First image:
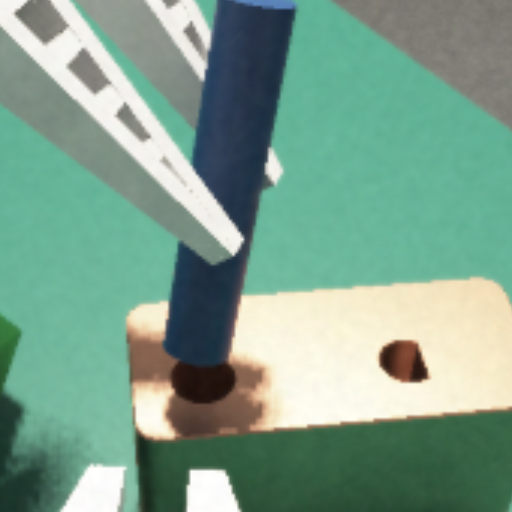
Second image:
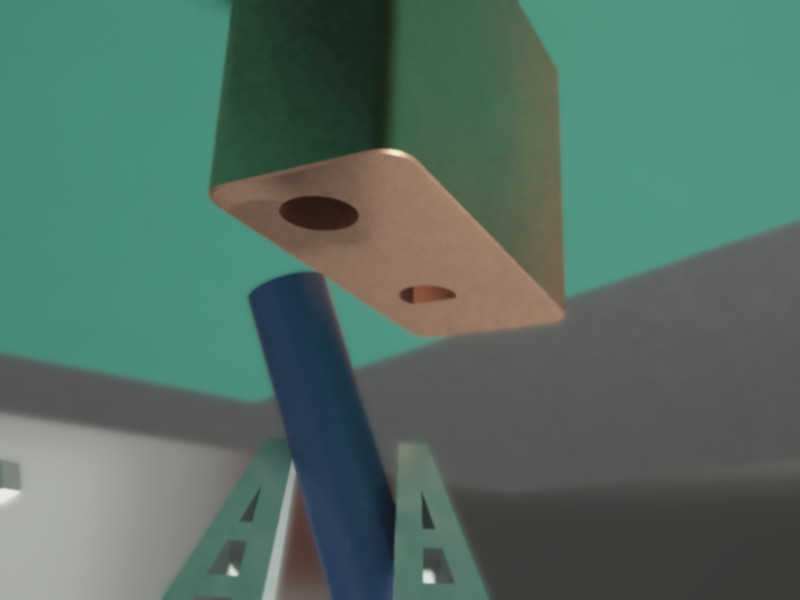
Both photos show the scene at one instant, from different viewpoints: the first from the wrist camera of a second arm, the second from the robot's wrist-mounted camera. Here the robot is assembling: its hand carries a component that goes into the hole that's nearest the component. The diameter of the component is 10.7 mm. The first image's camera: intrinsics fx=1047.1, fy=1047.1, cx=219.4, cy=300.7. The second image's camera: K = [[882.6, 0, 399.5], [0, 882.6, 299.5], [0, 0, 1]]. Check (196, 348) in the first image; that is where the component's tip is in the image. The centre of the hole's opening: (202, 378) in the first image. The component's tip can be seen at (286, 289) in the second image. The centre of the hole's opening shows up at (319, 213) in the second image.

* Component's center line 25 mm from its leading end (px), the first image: (222, 198)
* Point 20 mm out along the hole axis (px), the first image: (202, 290)
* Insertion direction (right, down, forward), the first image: [-0.01, 0.71, 0.70]
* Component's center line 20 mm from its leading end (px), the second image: (328, 431)
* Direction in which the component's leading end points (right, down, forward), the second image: [-0.30, -0.91, 0.30]
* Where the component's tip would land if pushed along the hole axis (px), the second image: (293, 214)
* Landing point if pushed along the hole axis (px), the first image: (197, 394)
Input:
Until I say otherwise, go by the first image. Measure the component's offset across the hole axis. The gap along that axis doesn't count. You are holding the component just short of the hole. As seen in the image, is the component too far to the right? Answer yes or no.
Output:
No
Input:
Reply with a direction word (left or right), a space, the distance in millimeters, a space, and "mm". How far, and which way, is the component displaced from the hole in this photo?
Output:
left 1 mm
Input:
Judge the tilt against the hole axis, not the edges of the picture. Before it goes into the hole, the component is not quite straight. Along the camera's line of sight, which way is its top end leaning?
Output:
Away from the camera
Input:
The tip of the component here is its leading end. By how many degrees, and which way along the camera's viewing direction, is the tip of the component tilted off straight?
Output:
18° toward the camera
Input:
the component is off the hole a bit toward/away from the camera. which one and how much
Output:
toward, 3 mm
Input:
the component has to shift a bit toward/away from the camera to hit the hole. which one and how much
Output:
away, 3 mm
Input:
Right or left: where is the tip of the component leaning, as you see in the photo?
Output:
left
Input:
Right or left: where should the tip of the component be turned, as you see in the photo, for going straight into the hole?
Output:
right
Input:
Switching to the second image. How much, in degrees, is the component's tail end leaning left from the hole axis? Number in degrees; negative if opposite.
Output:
-20
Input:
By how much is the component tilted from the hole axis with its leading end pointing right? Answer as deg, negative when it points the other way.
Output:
-20
